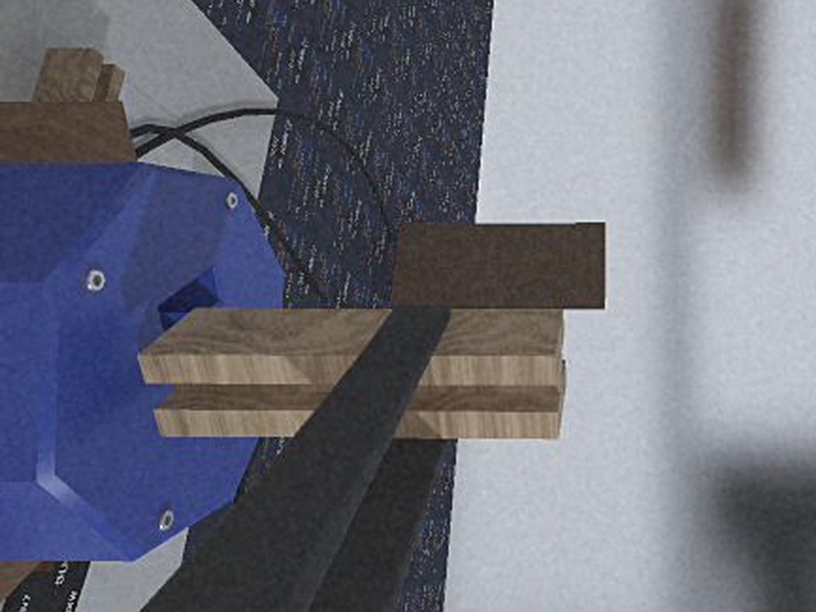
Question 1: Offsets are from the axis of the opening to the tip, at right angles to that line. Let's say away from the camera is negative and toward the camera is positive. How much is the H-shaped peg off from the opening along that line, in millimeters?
+18 mm
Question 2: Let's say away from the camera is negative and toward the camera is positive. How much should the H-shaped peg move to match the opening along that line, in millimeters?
-18 mm
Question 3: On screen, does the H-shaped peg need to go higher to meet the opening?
Yes
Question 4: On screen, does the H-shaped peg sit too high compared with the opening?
No
